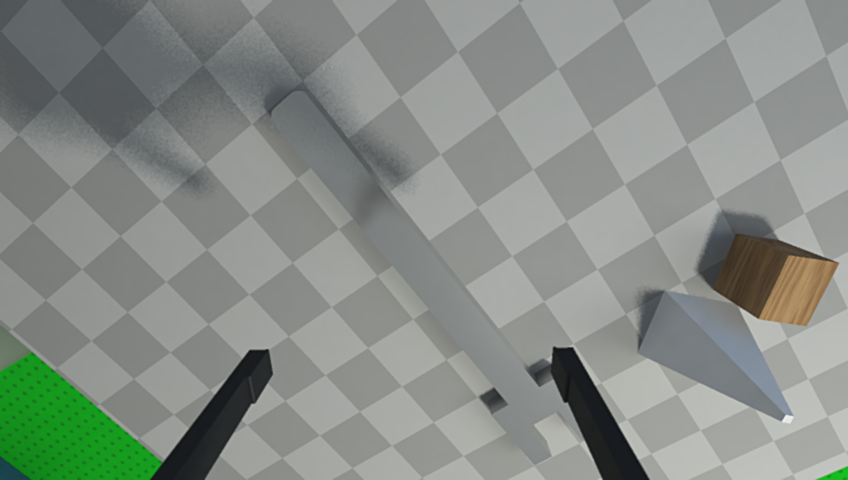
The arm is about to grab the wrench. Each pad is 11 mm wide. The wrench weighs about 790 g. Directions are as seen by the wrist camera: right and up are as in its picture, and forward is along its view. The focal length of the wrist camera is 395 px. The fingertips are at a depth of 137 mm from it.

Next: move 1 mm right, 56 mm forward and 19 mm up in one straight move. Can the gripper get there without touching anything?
Yes

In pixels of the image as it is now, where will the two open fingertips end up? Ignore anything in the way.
[318, 288] and [517, 286]

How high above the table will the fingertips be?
50 mm
